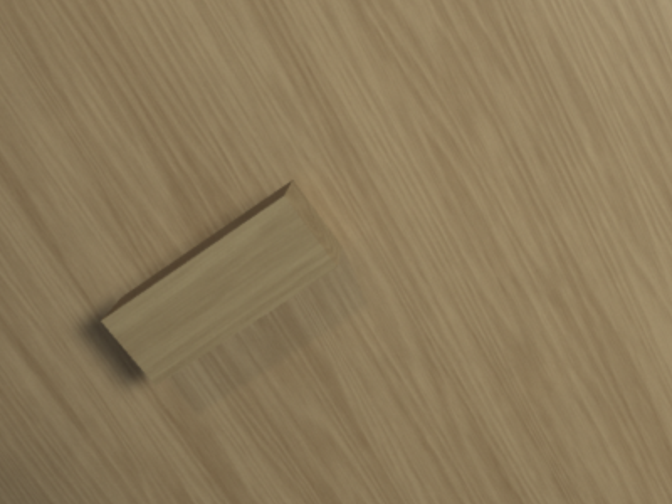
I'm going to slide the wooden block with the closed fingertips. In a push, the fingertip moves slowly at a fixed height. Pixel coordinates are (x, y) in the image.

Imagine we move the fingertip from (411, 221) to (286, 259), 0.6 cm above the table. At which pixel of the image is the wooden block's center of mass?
(224, 283)

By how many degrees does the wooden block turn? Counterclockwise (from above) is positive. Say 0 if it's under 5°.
0
